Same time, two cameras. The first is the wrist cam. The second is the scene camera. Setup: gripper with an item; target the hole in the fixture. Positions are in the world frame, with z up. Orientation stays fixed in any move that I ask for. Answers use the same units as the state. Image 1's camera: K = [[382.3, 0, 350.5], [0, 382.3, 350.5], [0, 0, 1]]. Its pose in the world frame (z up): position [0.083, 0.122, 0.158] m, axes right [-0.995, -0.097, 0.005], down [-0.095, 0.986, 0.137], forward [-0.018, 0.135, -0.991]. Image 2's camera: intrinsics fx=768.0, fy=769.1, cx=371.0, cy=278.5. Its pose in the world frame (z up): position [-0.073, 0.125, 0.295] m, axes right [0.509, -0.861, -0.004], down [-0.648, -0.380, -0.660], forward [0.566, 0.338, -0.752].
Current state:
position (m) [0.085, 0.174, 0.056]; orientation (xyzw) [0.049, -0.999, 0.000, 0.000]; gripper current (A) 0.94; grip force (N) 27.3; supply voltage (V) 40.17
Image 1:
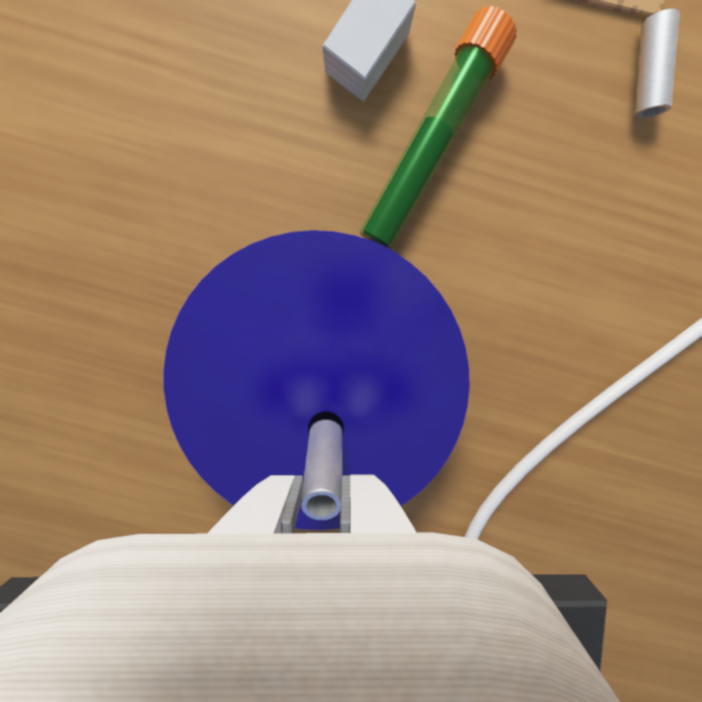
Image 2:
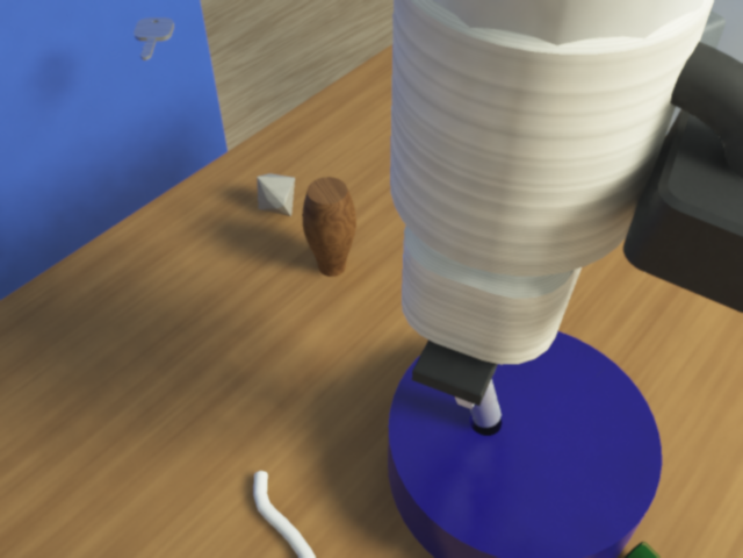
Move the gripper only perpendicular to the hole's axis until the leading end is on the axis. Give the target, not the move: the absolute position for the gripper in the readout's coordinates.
[0.085, 0.174, 0.056]

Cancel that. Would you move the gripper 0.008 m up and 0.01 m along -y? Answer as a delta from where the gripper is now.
[0.000, -0.010, 0.008]
